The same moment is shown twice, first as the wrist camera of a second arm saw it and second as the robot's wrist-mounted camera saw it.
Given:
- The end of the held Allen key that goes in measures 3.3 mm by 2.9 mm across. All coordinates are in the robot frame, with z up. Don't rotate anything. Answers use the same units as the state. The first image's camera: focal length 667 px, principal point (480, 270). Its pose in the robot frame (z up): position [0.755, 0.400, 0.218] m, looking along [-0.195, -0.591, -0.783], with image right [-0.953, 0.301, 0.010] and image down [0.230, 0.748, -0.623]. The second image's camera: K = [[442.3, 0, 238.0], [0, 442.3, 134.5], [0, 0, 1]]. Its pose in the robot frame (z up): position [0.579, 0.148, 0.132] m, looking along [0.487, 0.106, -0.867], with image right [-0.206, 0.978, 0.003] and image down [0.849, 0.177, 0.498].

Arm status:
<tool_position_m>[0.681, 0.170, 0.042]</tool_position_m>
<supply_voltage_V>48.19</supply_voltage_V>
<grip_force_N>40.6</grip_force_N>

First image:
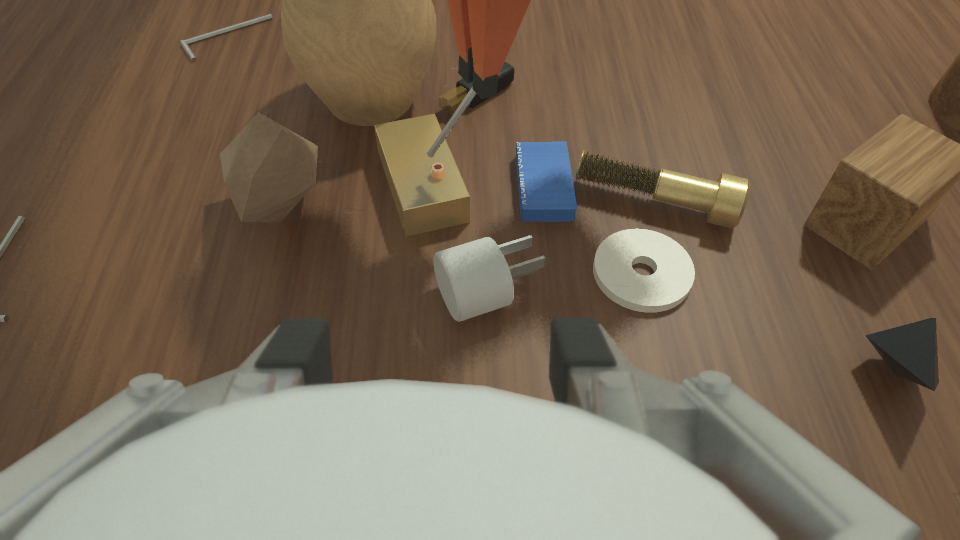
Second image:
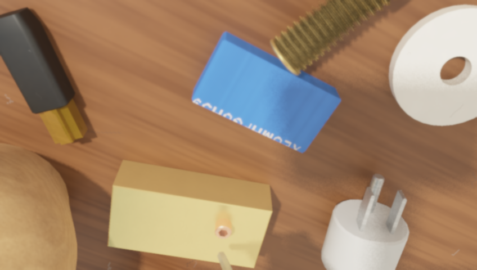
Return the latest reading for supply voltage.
48.19 V
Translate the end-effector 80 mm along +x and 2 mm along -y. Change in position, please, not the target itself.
[0.080, -0.002, 0.000]
